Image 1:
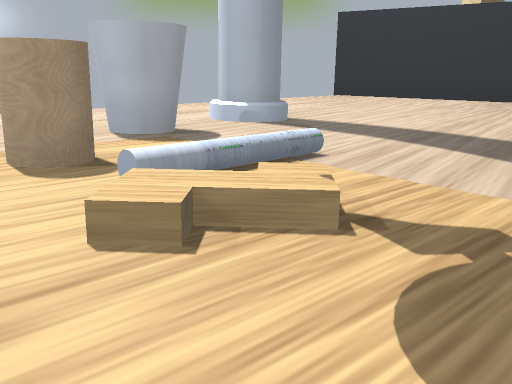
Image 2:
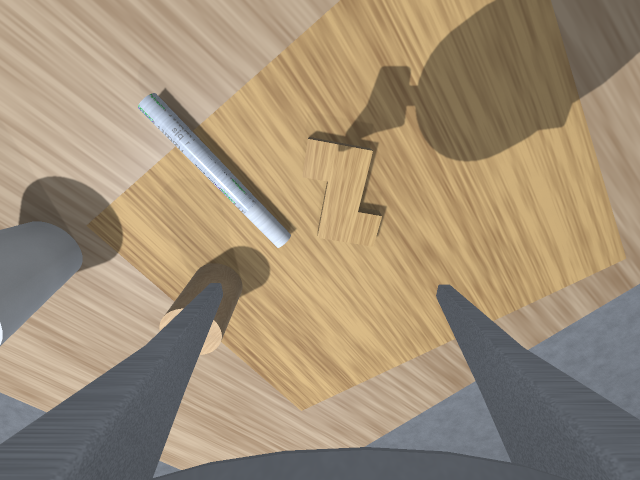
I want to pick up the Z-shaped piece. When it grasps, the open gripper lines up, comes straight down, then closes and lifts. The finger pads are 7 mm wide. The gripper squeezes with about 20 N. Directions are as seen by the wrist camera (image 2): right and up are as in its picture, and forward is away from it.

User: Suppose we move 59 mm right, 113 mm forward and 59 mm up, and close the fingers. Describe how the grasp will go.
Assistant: A finger hits the Z-shaped piece on the way in.

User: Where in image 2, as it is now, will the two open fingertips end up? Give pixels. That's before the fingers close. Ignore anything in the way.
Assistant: (344, 190) and (453, 191)
